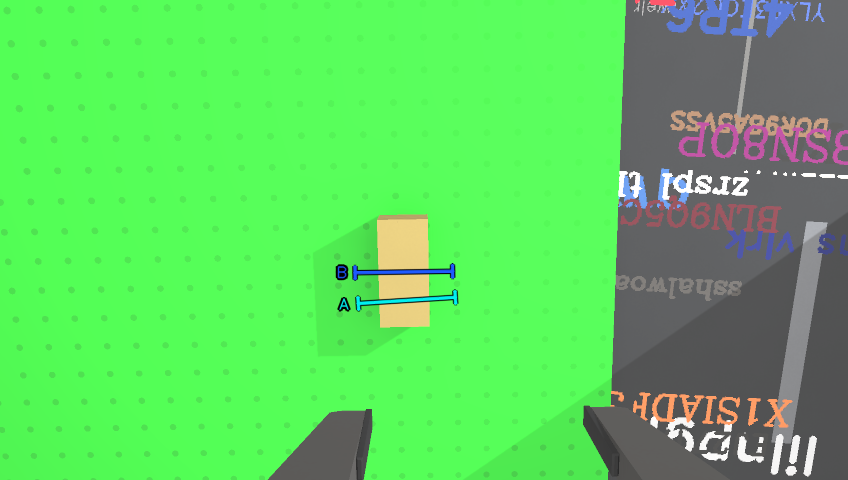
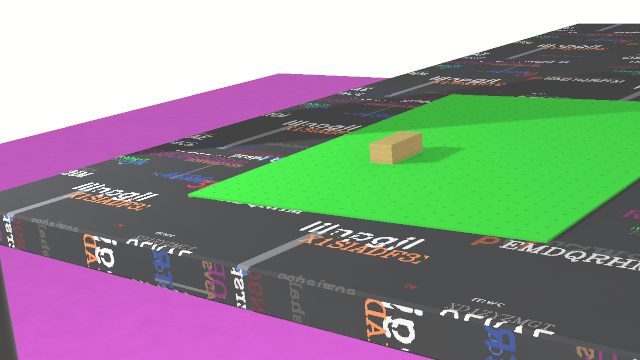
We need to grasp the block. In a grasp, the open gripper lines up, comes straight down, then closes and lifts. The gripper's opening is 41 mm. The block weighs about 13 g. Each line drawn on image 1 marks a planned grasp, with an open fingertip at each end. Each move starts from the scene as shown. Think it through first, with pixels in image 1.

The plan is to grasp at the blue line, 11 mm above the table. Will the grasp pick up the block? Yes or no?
Open fingertips: [355, 272] and [452, 271]
Way in: clear.
The fingers overlap it by 5 mm from their tips.
Width at the pads: 20 mm
Once gripped, the pads press on it head-on.
Weight: about 13 g
Center of mass: [404, 270], 0 mm horizontally from the middle of where it's gripped
The pads can hold that.
Answer: Yes

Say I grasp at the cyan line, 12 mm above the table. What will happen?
Open fingertips: [358, 303] and [455, 297]
Way in: clear.
The fingers overlap it by 4 mm from their tips.
Width at the pads: 20 mm
Once gripped, the pads press on it head-on.
Weight: about 13 g
Center of mass: [404, 270], 12 mm horizontally from the middle of where it's gripped
The pads can hold that.
Answer: It's held firmly, and lifts cleanly.
